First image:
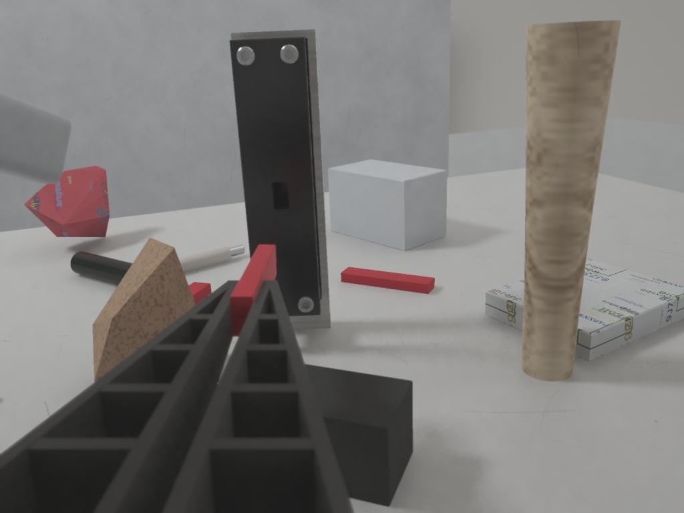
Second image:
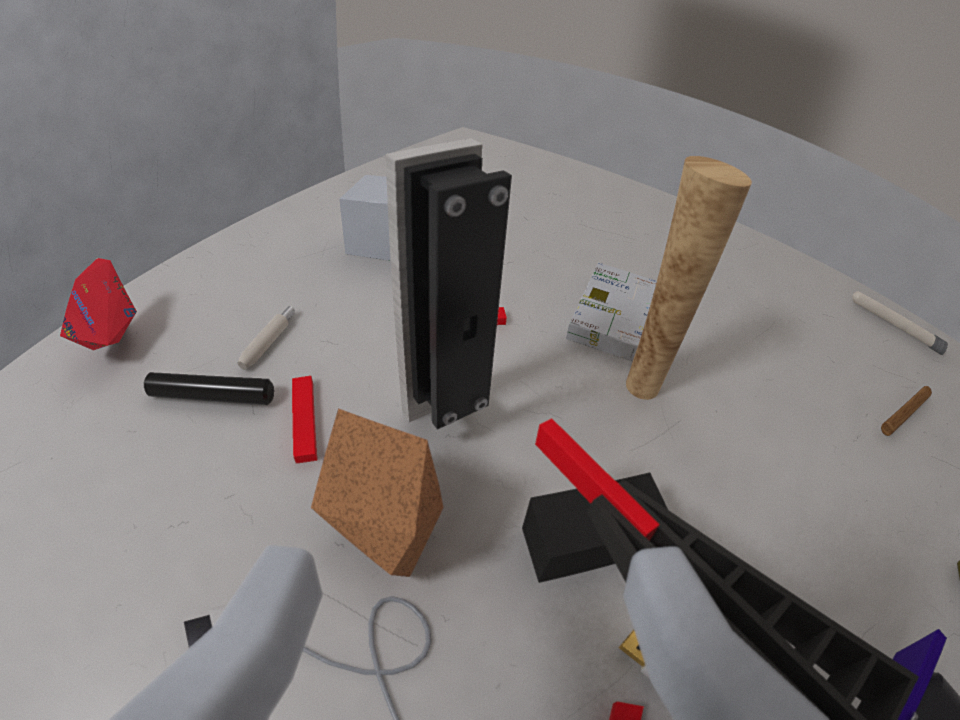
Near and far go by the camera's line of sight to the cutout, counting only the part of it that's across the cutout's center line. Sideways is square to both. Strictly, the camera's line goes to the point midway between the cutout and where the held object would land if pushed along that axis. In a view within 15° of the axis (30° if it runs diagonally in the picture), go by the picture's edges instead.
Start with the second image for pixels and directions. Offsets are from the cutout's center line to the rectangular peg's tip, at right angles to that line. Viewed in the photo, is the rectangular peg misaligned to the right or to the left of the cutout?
Left
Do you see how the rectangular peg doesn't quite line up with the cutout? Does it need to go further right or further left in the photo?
It needs to go further right.
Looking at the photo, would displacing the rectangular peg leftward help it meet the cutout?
No
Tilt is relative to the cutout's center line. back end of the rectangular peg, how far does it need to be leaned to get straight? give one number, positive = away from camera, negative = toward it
+3°
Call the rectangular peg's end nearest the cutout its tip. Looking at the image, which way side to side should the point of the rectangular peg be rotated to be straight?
Right
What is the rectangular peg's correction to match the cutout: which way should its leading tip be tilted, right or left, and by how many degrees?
Right, 2 degrees
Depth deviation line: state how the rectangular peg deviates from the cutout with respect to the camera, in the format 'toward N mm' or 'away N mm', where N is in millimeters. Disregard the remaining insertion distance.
away 8 mm
